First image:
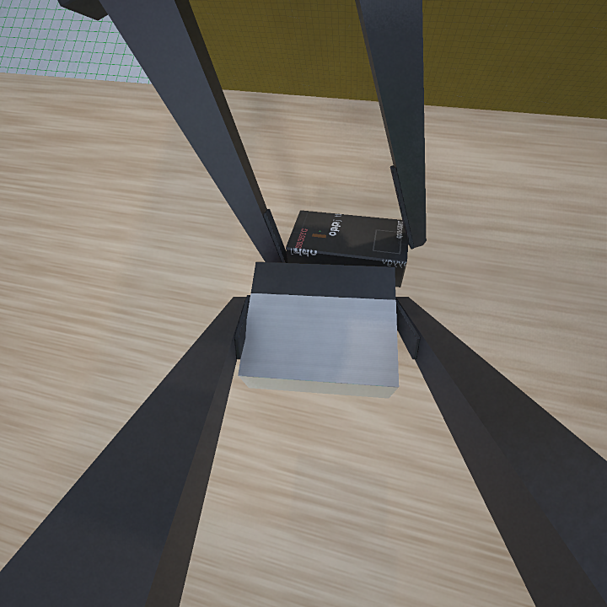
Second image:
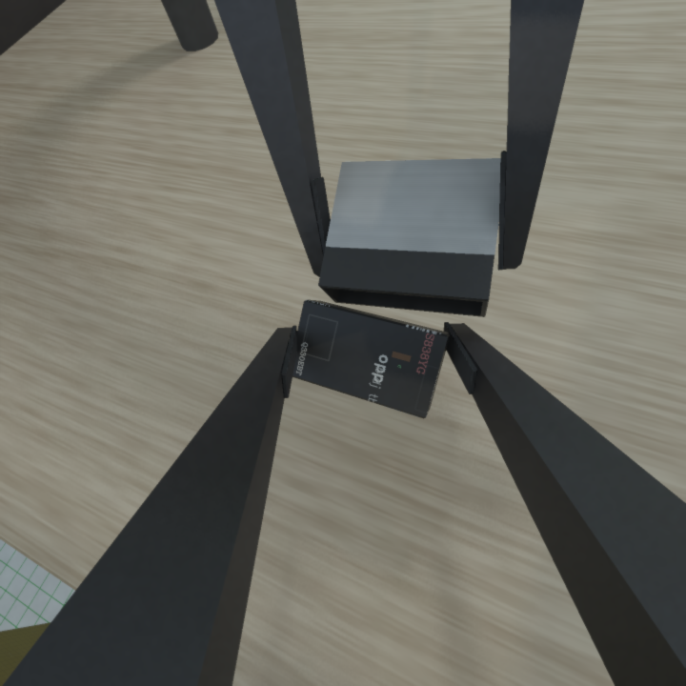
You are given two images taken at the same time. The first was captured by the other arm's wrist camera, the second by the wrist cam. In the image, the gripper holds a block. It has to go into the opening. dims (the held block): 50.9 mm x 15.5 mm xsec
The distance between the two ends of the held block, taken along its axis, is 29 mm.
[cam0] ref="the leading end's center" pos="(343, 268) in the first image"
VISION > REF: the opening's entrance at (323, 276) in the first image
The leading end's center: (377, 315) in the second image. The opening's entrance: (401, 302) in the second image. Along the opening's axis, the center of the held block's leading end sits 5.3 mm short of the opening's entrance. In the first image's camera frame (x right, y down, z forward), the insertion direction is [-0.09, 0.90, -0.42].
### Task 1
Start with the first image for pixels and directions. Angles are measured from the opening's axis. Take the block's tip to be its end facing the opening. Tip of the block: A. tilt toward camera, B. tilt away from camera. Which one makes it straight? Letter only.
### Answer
B

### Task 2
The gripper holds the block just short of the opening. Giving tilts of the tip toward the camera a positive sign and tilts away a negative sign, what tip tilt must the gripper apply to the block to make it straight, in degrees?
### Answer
-15°

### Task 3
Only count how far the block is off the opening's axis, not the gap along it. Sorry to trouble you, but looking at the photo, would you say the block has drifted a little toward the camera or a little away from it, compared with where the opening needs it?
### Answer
away

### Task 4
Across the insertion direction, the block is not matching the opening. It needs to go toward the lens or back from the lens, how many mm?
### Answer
Toward the lens, 2 mm.

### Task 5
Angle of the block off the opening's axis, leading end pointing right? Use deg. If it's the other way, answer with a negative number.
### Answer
-8

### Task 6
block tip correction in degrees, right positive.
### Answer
8

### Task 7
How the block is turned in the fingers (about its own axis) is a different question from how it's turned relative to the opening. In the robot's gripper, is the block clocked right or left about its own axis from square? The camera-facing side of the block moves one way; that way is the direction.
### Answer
right
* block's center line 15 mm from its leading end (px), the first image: (348, 246)
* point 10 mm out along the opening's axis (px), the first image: (325, 256)
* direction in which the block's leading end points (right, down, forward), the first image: [-0.24, 0.75, -0.62]
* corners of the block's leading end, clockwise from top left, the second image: (306, 299), (320, 300), (448, 332), (446, 334)
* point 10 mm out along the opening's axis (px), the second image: (397, 330)
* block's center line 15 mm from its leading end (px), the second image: (367, 356)
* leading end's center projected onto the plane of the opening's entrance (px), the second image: (379, 301)
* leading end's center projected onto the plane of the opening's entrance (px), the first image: (342, 279)

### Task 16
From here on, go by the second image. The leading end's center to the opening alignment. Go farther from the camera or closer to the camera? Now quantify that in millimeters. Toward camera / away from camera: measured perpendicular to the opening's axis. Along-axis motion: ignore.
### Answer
4 mm closer

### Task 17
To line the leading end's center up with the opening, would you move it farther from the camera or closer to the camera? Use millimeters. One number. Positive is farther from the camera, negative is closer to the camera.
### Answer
-4
